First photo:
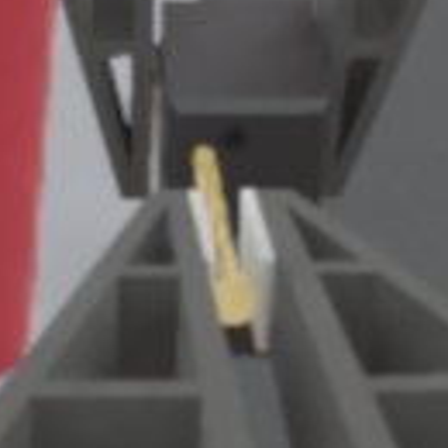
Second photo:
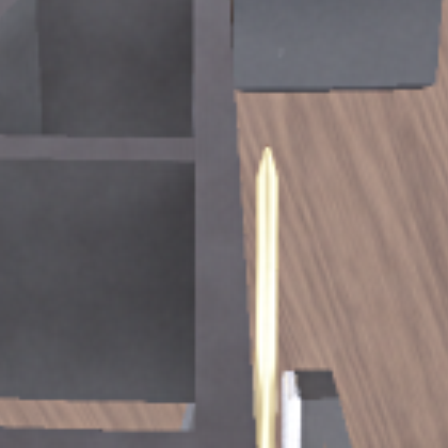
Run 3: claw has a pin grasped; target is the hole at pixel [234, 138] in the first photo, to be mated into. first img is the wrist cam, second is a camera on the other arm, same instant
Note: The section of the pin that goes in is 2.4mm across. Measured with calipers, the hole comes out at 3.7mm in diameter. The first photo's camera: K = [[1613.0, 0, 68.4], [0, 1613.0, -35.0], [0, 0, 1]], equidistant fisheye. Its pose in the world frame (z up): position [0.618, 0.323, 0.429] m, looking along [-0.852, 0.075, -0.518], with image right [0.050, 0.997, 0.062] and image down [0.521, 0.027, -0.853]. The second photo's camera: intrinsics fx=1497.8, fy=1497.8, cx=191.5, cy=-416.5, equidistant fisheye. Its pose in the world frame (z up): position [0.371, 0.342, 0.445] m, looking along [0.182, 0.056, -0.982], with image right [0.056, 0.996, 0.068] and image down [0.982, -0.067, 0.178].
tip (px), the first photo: (201, 147)
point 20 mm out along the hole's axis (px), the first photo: (246, 239)
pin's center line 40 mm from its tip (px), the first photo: (228, 277)
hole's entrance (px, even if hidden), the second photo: (312, 73)
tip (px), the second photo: (267, 146)
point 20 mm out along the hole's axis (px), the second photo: (306, 221)
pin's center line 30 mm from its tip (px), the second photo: (265, 397)
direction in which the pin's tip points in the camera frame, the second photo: [0.00, -0.99, 0.14]
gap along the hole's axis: 7 mm
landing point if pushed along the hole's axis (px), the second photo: (268, 92)
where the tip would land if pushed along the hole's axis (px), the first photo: (198, 114)

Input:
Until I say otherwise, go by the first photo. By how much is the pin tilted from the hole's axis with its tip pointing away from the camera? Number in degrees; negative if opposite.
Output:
18

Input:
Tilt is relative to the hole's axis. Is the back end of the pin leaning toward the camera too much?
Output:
Yes

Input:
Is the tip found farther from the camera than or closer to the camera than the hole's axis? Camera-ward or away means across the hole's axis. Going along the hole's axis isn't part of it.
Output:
closer

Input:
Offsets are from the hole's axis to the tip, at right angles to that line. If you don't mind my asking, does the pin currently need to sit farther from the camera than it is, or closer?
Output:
farther

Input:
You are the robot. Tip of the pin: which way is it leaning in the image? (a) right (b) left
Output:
b

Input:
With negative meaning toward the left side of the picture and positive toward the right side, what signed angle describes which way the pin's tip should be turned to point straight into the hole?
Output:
+3°
